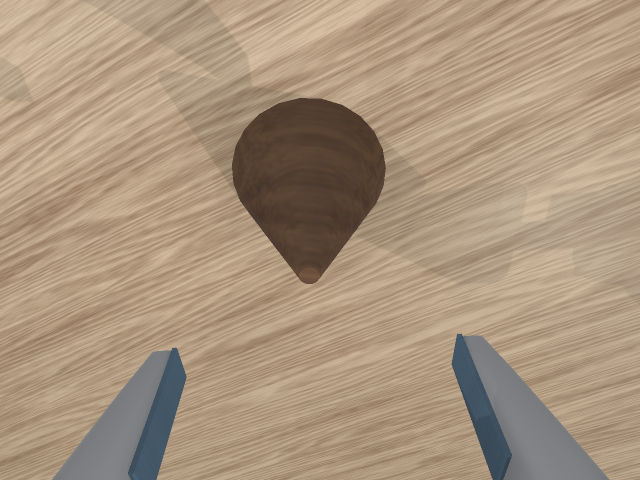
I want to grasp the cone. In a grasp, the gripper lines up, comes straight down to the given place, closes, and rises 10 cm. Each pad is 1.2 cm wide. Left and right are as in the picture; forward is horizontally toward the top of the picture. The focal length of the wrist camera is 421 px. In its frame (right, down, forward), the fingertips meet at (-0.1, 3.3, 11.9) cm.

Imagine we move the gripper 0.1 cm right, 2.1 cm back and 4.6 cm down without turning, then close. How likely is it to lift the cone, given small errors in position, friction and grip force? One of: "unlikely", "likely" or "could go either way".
unlikely

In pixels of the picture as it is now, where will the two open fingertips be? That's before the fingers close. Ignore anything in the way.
(224, 307) and (414, 298)

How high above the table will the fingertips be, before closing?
4.8 cm

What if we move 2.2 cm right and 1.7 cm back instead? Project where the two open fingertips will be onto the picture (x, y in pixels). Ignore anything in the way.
(265, 397) and (517, 385)

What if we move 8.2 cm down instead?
(228, 217) and (400, 208)

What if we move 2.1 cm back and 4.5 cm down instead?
(219, 308) and (412, 298)
